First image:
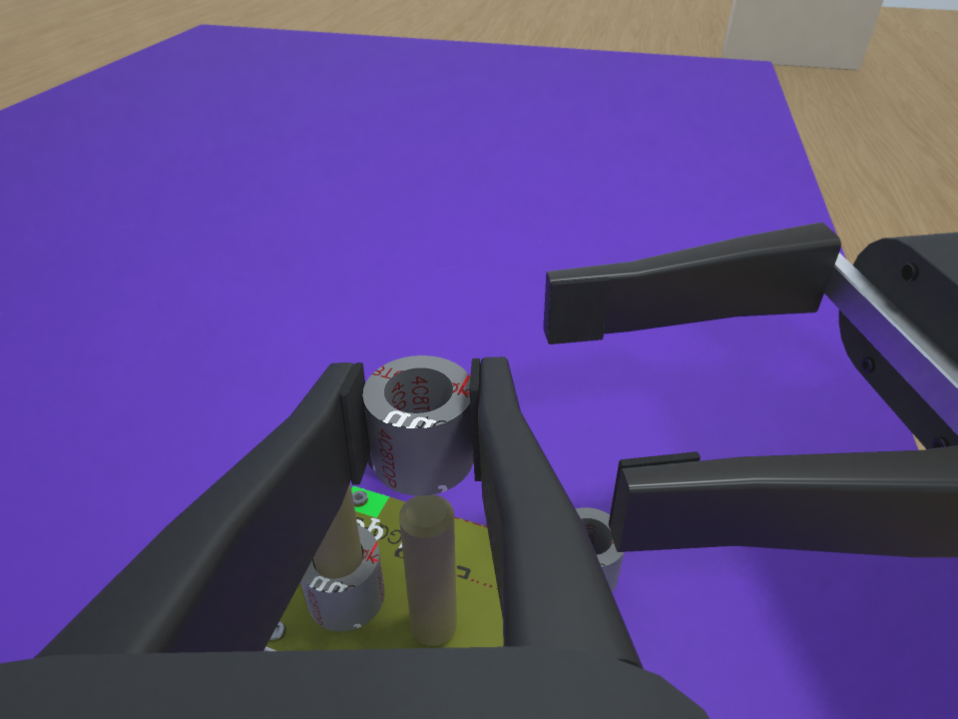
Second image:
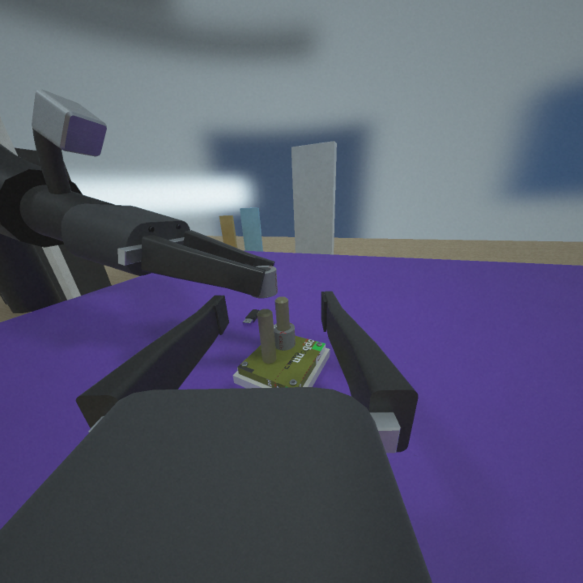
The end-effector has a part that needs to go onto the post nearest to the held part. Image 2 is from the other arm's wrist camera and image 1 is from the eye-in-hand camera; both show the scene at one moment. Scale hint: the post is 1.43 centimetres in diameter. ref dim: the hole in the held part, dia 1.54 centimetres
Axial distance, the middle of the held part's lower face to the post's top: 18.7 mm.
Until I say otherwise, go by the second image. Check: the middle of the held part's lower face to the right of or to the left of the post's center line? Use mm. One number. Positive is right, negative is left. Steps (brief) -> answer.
Leading end at (264, 292), post at (264, 311)
Gap along the axis ≈ 18.7 mm
Pushed straight on, it lands at (265, 311)
Its miss has a component of 1.3 px right
Scale that way ≈ 1.09 px/mm
Offset = 1.3 / 1.09 = 1.2 mm
Answer: 1.2
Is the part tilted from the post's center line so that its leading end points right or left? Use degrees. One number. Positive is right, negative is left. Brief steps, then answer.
Leading end at (264, 292)
10 mm back along its center line: (263, 282)
If it were straight, that would be at (263, 282)
The difference has a component of 0.1 px right
At about 1.15 px/mm, that's 0.1 / 1.15 = 0.1 mm
Its rear end leans asin(0.1 / 10) = 1° that way, so its leading end points left
Answer: -1
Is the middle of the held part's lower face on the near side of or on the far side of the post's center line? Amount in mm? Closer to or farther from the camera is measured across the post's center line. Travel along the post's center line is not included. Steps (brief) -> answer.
The second image: leading end at (264, 292), post at (264, 311)
The first image: leading end at (423, 457), post at (426, 510)
Let g be the gap along the axis, d the offset away from the second image's camera, and s the offset to the right in the second image
s ≈ 1.2 mm
In the second image it looks 16.4 mm out along the axis: 0.89 g + 0.46 d = 16.4
In the first image it looks 0.1 mm across the axis (right is positive): -0.98 d - 0.19 s = 0.1
Solving: g = 18.6 mm, d = -0.3 mm
Answer: 0.3 mm to the near side
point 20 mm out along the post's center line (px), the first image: (422, 457)
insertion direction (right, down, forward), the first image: [0.00, 0.78, 0.62]
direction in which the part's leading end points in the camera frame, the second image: [0.04, 0.92, 0.38]
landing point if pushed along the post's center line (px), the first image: (426, 506)
